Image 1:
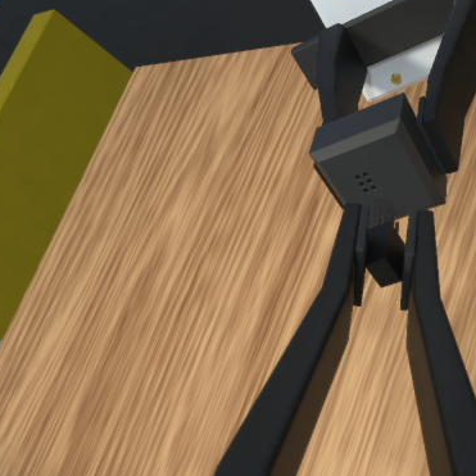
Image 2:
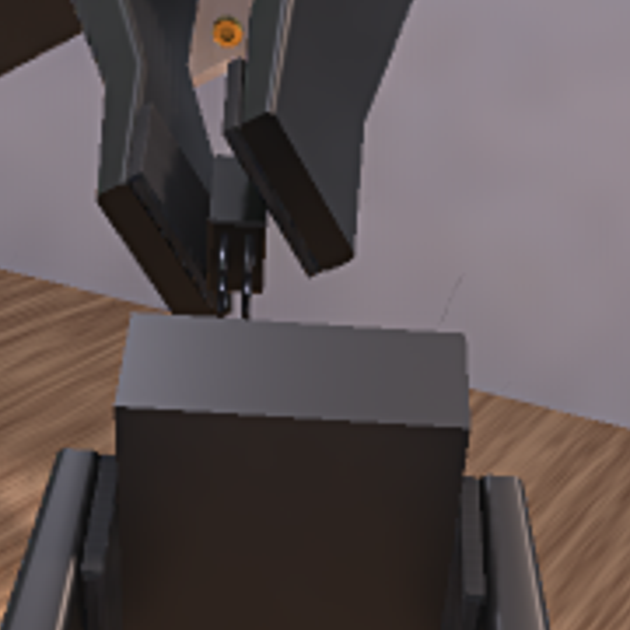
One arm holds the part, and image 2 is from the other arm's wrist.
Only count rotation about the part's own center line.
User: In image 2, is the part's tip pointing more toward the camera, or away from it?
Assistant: Toward
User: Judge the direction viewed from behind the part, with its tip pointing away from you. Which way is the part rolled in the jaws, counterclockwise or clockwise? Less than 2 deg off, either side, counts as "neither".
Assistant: Counterclockwise
